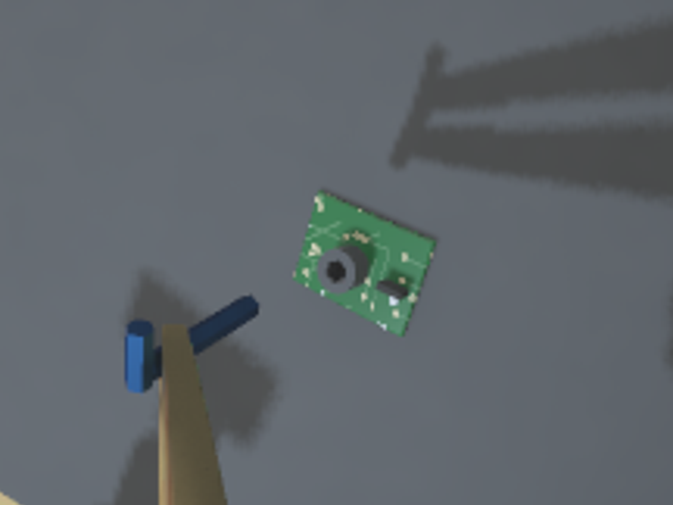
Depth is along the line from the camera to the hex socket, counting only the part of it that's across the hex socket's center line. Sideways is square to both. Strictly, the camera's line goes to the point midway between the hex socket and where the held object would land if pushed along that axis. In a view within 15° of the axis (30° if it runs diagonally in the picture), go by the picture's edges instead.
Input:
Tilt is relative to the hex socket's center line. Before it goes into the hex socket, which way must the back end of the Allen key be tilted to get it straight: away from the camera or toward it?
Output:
The back end must be tilted 8° toward the camera.
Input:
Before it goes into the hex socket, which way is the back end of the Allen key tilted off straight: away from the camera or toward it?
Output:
The back end is tilted 8° away from the camera.
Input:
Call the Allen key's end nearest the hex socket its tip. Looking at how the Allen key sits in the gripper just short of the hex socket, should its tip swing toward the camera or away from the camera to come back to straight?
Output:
Its tip should swing 8° away from the camera.
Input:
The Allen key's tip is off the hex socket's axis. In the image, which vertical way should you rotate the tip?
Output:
Down
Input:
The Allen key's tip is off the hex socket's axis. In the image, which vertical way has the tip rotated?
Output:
Up
